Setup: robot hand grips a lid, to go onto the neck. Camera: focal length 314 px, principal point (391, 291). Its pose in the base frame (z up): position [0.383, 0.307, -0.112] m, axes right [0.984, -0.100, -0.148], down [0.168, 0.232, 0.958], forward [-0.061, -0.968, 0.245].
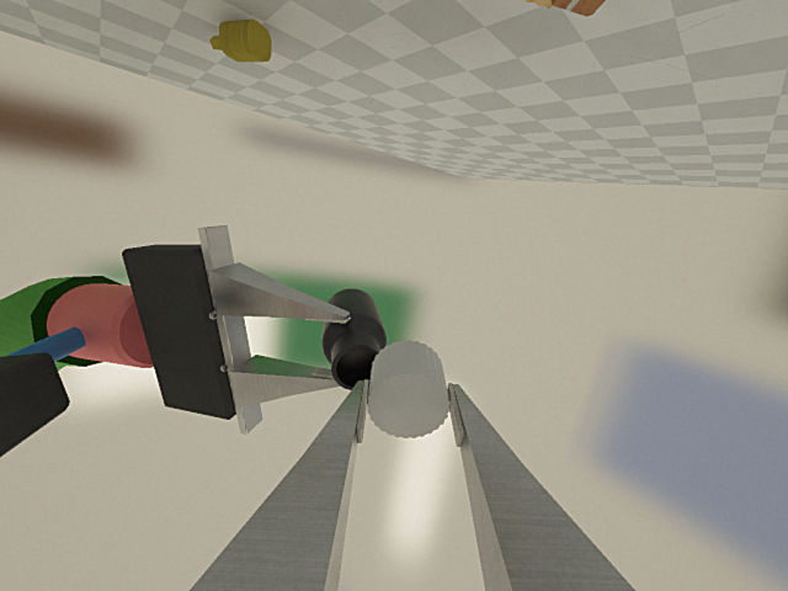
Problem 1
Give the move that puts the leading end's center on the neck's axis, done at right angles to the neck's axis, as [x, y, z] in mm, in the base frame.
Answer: [-18.6, 4.9, 10.1]
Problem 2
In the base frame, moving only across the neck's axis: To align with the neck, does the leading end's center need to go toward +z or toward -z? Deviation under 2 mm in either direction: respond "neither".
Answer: +z
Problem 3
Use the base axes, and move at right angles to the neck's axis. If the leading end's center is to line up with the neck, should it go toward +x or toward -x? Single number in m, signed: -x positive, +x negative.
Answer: 0.0186
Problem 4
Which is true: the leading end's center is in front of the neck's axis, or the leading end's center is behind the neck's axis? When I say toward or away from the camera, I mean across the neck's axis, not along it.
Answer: In front
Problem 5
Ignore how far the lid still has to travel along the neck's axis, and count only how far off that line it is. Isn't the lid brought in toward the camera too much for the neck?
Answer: Yes
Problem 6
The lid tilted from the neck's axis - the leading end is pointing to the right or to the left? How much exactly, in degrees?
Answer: 12 degrees right
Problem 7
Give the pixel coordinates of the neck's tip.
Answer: (357, 368)
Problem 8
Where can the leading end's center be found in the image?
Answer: (407, 370)
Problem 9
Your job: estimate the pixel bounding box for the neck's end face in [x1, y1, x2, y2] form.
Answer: [332, 346, 382, 390]
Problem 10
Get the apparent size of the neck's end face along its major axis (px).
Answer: 51
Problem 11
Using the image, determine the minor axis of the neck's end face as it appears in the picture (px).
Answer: 44
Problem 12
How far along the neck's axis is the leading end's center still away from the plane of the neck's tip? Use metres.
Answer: 0.0167 m
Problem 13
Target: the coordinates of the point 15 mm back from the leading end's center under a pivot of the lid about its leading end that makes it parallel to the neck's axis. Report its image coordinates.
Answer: (415, 390)
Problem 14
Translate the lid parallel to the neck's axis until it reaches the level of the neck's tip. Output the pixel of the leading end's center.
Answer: (399, 352)
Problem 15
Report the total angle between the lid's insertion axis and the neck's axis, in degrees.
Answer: 12
